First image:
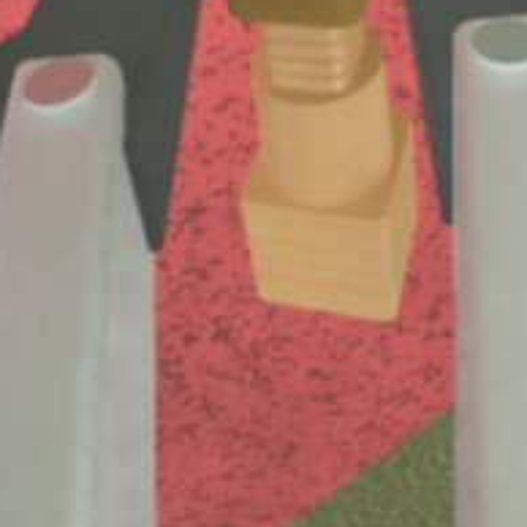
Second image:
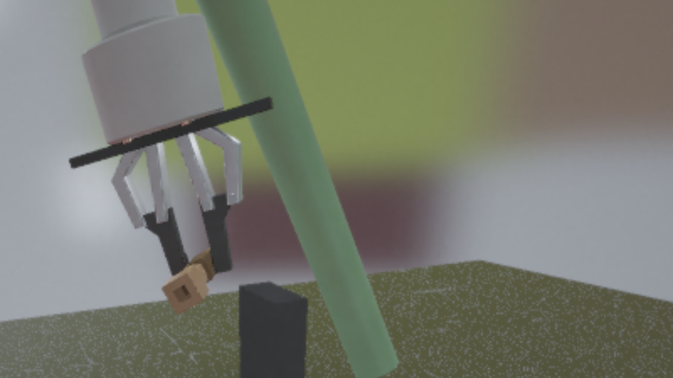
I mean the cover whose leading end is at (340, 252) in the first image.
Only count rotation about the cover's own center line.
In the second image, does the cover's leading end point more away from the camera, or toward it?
toward
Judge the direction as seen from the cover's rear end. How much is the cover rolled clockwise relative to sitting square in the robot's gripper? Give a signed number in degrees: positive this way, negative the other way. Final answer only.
16
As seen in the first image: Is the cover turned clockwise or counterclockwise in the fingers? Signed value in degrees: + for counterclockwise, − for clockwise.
-16
